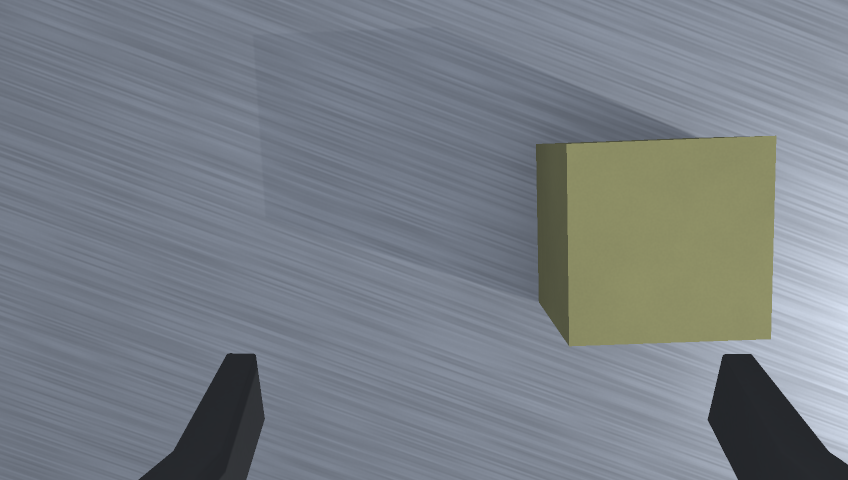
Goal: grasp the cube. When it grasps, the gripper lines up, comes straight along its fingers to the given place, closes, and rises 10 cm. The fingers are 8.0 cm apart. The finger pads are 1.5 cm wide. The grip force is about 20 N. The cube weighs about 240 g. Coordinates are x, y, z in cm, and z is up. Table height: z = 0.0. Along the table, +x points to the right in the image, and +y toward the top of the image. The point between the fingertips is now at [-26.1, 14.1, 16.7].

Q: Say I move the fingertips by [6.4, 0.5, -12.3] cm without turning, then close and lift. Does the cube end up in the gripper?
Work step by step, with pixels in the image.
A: Open fingertips: [528, 253] and [759, 253]
Their height above the table: 4.4 cm
Way in: clear.
The fingers overlap it by 2.5 cm from their tips.
Width at the pads: 6.4 cm
Once gripped, the pads press on it head-on.
Weight: about 240 g
Center of mass: [640, 230]
The pads can hold that.
Answer: Yes
